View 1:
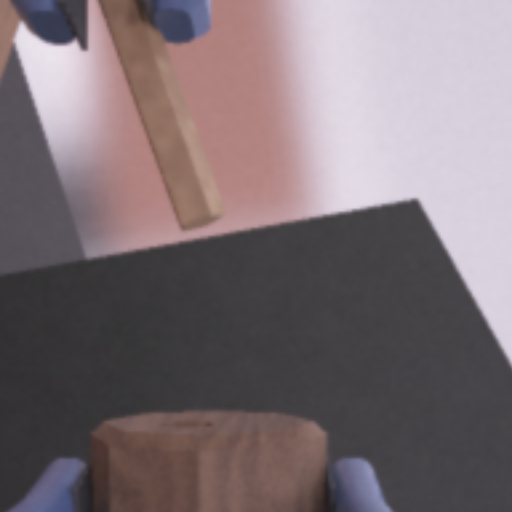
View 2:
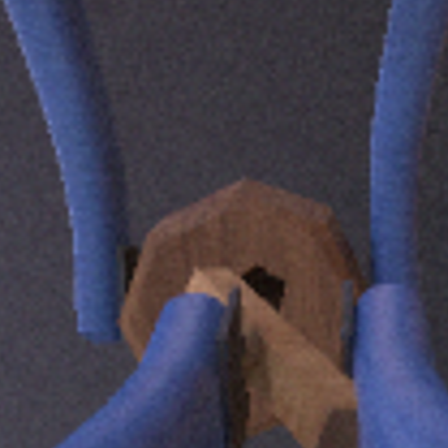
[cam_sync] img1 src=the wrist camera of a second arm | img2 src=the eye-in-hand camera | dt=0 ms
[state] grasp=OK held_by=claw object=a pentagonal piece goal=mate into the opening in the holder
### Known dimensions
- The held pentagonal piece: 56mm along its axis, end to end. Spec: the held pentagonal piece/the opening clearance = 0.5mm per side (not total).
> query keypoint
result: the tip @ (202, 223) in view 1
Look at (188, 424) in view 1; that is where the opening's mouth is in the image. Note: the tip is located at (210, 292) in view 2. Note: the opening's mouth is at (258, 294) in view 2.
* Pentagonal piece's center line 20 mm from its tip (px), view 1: (156, 95)
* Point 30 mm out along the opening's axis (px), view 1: (187, 233)
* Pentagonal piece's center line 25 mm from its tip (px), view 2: (259, 344)
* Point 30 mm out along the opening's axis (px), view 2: (236, 342)
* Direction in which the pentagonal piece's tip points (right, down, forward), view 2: [-0.32, -0.15, 0.93]
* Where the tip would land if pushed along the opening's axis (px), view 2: (236, 250)
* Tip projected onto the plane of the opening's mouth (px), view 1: (203, 429)
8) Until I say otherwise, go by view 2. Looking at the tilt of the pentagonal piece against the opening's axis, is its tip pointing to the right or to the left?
Left
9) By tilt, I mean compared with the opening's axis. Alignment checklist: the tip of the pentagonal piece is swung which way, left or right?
left
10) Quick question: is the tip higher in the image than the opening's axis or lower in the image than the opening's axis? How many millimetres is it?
Higher, 7 mm
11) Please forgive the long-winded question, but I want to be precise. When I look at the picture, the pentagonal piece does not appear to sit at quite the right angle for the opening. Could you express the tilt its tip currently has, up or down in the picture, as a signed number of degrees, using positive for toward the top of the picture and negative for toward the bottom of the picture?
+2°
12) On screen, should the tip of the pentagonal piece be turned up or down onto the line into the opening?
down
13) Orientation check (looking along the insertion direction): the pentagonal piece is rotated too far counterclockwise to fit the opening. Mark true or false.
True
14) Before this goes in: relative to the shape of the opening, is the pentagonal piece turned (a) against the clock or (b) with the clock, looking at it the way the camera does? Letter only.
a
